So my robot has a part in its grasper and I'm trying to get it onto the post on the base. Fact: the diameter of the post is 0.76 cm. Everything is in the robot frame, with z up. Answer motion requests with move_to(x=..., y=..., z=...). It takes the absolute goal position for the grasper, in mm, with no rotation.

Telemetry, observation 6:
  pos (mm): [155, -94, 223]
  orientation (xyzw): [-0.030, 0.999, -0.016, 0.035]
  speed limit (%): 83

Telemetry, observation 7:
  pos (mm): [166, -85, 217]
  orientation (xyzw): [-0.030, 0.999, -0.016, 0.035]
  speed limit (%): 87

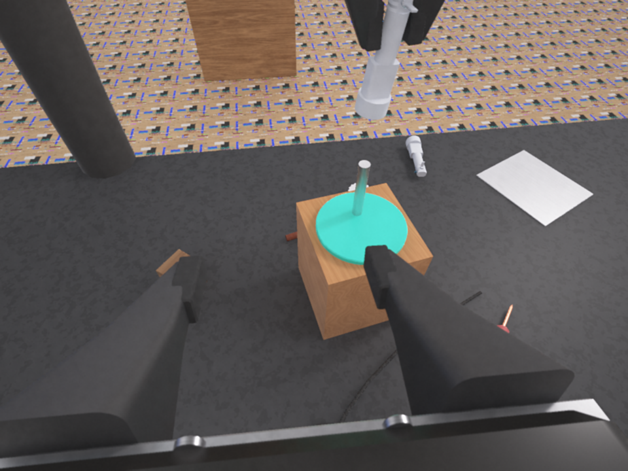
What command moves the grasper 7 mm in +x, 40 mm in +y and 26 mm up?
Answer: move_to(x=173, y=-45, z=243)
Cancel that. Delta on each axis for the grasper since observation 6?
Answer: [11, 9, -6]
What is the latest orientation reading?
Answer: [-0.030, 0.999, -0.016, 0.035]
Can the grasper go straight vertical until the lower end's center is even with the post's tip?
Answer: move_to(x=166, y=-85, z=179)
